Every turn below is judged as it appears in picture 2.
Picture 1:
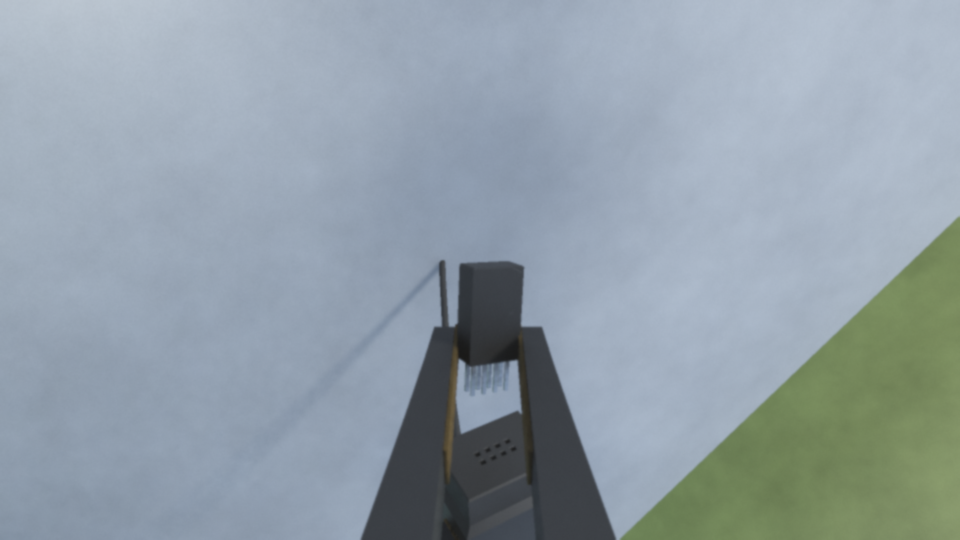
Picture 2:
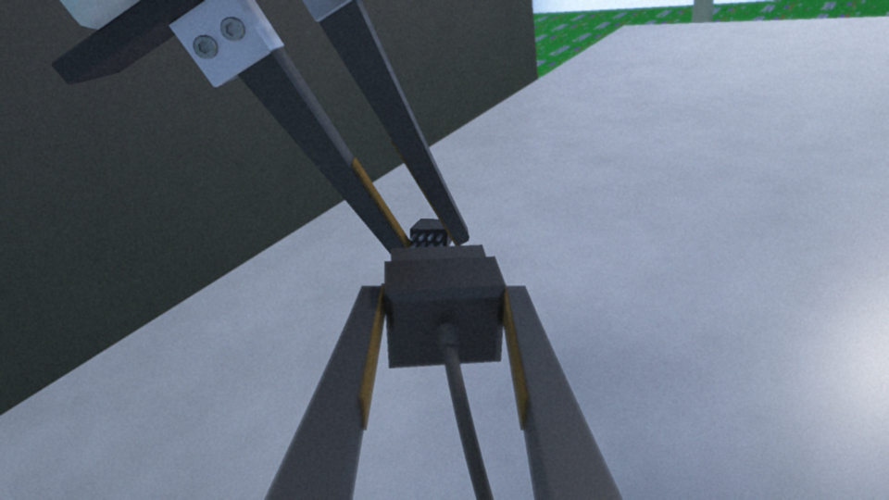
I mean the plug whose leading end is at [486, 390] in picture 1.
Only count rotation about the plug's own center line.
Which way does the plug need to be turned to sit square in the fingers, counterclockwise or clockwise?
counterclockwise
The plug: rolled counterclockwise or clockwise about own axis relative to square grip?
clockwise
